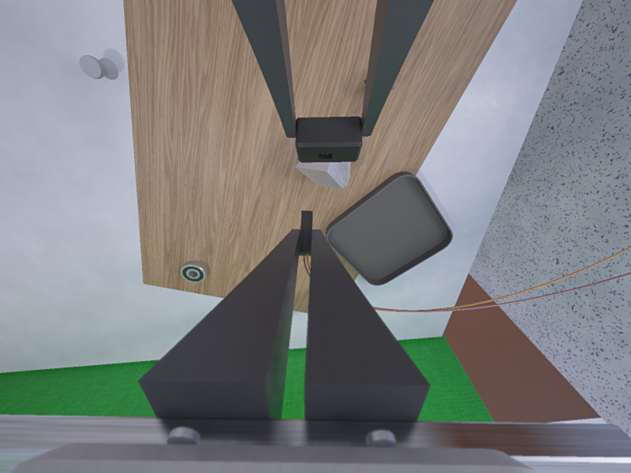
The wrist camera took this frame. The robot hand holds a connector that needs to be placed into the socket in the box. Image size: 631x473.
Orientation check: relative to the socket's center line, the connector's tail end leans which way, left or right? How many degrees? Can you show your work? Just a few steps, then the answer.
Tip at (307, 212)
20 mm back along its center line: (306, 240)
If it were straight, that would be at (306, 243)
The difference has a component of 0.4 px left
At about 1.67 px/mm, that's 0.4 / 1.67 = 0.2 mm
Its tail end leans asin(0.2 / 20) = 1° that way, so its tip points right
=> Left, 1 deg
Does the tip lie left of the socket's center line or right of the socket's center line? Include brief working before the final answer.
Tip at (307, 212), socket at (325, 156)
Gap along the axis ≈ 23.2 mm
Pushed straight in, it lands at (307, 178)
Its miss has a component of 17.5 px left
Scale that way ≈ 1.69 px/mm
Offset = 17.5 / 1.69 = 10.4 mm
=> Left
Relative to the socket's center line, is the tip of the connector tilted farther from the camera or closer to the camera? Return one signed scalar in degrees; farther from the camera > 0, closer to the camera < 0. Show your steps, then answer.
If it were straight, the connector would be seen about 72° from end-on
It's seen about 57° from end-on
Its tail end leans 72 - 57 = 15° closer to the camera, so its tip points farther from the camera
=> 15
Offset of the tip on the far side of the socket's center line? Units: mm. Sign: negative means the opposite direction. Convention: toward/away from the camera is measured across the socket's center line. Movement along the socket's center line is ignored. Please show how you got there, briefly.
Tip at (307, 212), socket at (325, 156)
Gap along the axis ≈ 23.2 mm
Pushed straight in, it lands at (307, 178)
Its miss has a component of 21.7 px farther from the camera
Scale that way ≈ 0.84 px/mm
Offset = 21.7 / 0.84 = 25.8 mm
=> 25.8
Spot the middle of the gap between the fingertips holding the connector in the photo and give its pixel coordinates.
(306, 233)
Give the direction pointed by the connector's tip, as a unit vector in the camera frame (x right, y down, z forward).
[0.01, -0.89, 0.46]
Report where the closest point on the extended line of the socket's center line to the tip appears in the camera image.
(325, 197)
